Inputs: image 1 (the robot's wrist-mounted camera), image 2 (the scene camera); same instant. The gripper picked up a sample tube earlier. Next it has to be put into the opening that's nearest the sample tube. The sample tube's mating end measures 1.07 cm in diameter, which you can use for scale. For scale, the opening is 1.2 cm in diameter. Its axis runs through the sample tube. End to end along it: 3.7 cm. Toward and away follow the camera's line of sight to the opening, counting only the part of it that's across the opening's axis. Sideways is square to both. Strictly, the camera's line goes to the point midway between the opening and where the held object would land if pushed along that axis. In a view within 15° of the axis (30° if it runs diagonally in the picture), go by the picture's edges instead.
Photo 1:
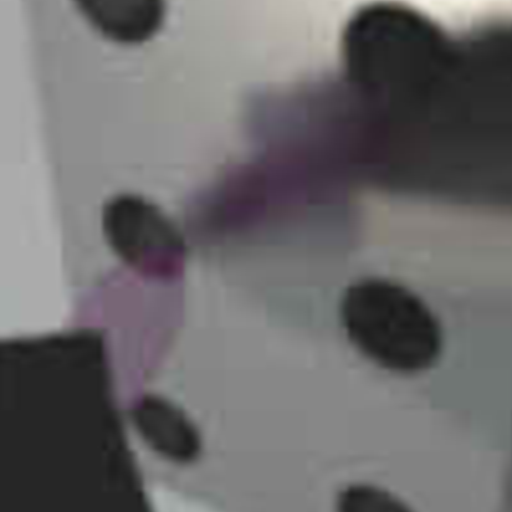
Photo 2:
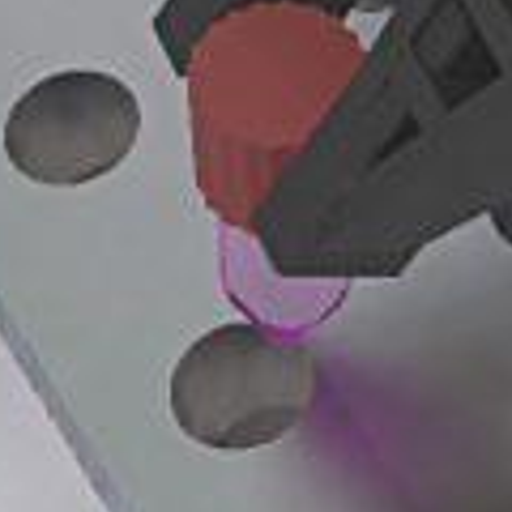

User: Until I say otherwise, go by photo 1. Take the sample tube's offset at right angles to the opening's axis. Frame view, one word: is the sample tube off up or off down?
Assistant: down

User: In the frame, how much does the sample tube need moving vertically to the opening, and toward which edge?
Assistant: 3.8 mm, toward the top edge

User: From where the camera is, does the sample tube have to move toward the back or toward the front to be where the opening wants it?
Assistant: back

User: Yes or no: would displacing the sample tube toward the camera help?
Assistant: No

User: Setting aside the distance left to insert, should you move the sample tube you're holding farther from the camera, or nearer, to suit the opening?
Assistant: Farther

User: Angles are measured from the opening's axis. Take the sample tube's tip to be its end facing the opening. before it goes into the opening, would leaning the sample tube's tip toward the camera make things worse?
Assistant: no

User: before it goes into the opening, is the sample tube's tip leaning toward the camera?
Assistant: no

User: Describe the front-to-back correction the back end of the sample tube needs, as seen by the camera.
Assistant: Leaning away from the camera

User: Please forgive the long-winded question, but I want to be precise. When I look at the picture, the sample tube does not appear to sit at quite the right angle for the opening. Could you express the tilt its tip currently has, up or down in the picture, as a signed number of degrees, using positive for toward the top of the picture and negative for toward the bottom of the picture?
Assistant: +8°

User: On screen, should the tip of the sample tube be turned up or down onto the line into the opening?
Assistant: down

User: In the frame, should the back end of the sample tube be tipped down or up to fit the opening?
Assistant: up
